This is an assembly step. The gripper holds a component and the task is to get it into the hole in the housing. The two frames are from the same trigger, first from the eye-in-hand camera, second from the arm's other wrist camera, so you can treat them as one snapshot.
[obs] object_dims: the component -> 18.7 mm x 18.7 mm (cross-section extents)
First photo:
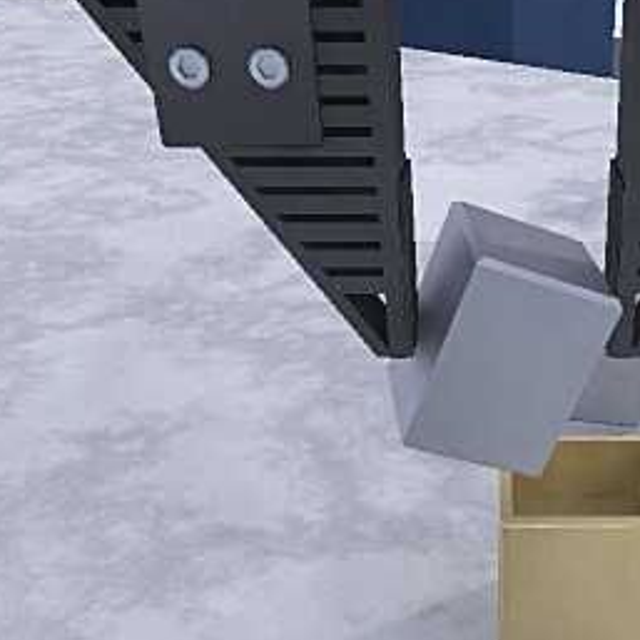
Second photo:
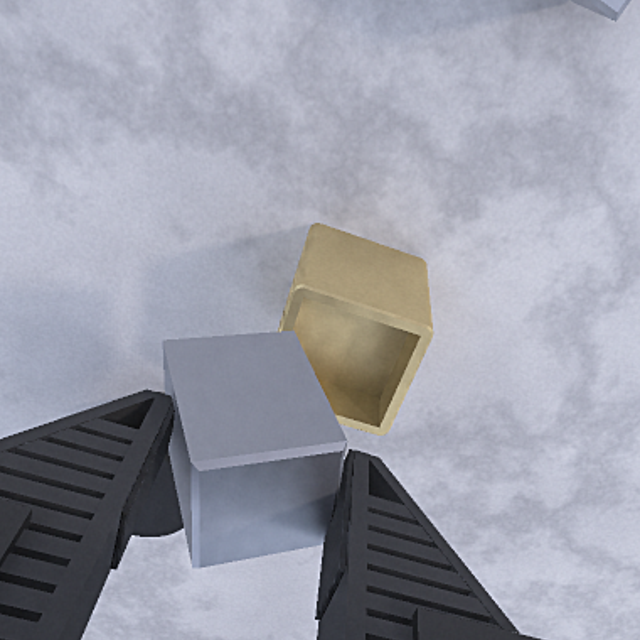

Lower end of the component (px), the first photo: [458, 425]
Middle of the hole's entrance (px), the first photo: [582, 476]
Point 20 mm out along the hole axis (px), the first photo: [587, 347]
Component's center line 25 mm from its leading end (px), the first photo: [533, 257]
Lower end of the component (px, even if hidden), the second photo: [227, 384]
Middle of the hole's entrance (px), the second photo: [343, 366]
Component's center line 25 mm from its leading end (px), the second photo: [267, 503]
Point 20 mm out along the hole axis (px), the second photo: [335, 441]
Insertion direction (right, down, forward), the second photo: [0.03, -0.56, 0.83]
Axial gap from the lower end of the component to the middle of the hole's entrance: 10.0 mm
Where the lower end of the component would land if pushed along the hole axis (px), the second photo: [240, 350]
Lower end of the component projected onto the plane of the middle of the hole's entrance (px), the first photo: [460, 488]

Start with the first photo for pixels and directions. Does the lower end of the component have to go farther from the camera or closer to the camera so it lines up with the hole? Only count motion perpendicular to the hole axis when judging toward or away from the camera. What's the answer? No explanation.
Farther

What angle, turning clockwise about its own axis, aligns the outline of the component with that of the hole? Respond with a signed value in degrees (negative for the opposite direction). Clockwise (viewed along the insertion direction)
12

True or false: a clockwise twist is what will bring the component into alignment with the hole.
True

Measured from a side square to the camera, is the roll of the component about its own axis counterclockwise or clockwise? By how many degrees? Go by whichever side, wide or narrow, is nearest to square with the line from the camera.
Counterclockwise, 21 degrees

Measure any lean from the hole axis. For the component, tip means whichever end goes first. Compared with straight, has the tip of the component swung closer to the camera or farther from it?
closer

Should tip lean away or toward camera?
away

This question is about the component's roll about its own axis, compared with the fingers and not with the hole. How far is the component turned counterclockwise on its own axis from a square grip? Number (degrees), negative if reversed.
12

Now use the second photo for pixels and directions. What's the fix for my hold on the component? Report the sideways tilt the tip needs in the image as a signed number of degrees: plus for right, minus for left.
23°

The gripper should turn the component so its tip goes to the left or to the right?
So the tip goes to the right.
